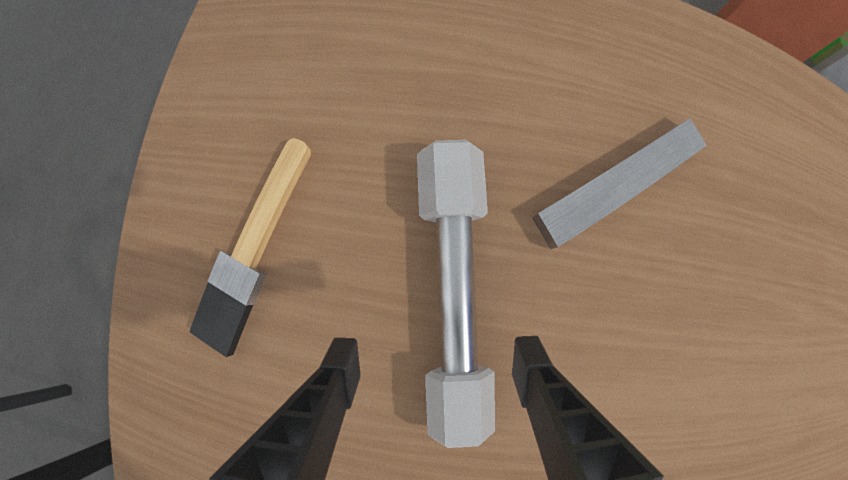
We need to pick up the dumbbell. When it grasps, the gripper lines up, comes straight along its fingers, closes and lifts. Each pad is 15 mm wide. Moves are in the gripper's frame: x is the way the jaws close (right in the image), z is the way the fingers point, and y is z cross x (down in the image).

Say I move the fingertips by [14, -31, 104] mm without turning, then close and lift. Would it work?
No.

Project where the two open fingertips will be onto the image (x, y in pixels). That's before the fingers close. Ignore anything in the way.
[408, 224] and [504, 223]

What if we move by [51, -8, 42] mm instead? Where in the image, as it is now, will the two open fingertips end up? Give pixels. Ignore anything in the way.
[481, 299] and [597, 294]

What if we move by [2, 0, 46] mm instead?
[379, 310] and [499, 309]

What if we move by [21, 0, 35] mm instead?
[417, 319] and [542, 316]

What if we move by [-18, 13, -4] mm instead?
[315, 389] and [464, 392]
